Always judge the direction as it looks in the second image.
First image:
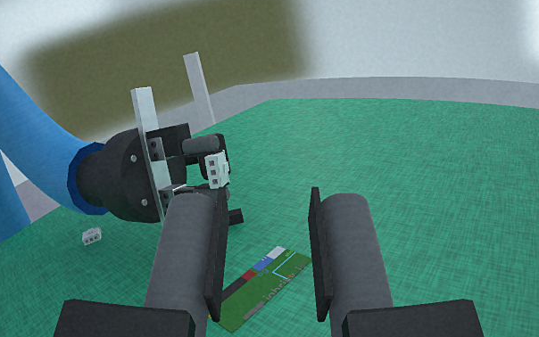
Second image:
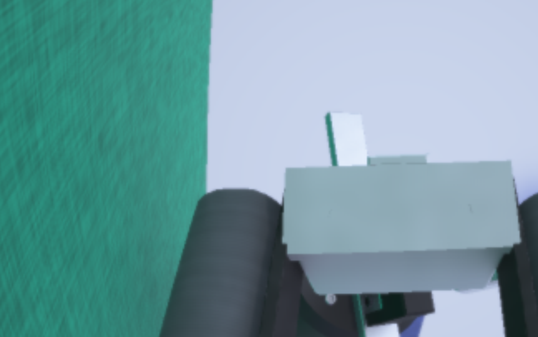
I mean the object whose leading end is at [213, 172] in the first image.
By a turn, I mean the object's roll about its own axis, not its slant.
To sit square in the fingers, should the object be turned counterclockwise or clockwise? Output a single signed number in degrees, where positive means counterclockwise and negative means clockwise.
-2.1
